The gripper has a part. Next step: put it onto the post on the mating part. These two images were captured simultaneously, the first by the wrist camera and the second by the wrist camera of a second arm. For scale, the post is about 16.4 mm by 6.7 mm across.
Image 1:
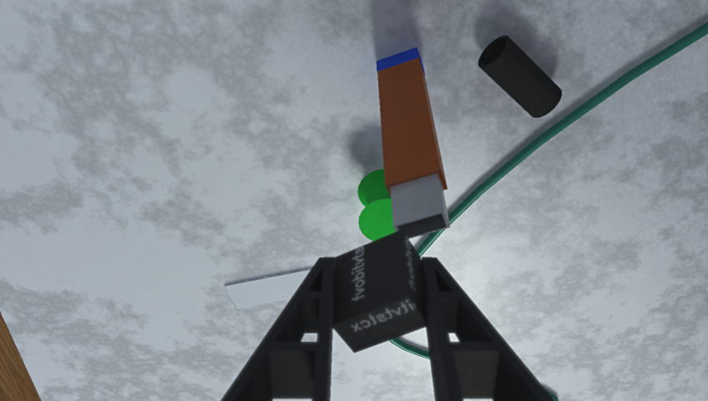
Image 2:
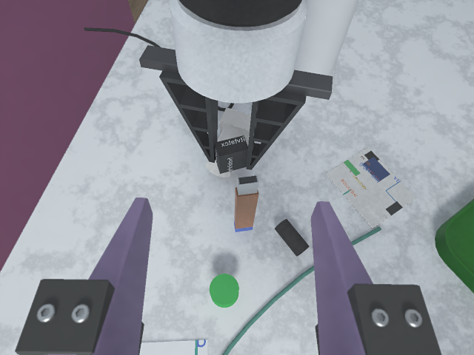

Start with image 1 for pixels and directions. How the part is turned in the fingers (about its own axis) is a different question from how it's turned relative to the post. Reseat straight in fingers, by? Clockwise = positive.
+29°
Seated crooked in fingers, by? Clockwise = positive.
-29°
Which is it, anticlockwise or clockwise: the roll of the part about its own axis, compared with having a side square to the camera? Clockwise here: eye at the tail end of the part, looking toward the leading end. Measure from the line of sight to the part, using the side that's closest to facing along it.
anticlockwise
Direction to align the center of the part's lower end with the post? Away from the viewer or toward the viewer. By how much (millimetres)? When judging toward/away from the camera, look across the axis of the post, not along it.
away, 4.0 mm
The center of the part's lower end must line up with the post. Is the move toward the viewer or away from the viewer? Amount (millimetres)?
away, 4.0 mm
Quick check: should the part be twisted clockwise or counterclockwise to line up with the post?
clockwise
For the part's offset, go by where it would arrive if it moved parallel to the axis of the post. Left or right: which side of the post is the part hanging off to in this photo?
left
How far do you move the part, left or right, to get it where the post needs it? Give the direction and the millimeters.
14.0 mm right
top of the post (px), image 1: (421, 226)
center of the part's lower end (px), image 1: (377, 256)
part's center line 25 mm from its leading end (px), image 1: (380, 322)
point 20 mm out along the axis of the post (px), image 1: (427, 271)
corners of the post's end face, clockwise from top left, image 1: (393, 226), (444, 211), (450, 227), (399, 241)
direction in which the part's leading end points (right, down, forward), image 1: [0.00, -0.60, 0.80]
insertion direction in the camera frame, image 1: [0.00, -0.60, 0.80]
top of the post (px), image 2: (248, 179)
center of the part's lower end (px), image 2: (231, 163)
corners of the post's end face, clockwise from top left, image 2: (237, 177), (257, 175), (258, 182), (238, 184)
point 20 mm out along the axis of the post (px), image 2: (249, 168)
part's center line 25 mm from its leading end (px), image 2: (231, 146)
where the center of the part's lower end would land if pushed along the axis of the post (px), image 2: (231, 173)
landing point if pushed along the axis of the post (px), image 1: (375, 220)
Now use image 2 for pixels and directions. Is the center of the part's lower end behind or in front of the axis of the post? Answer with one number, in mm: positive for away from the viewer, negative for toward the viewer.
4.6
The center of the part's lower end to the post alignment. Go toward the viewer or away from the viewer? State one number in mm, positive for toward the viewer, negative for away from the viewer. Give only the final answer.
4.6
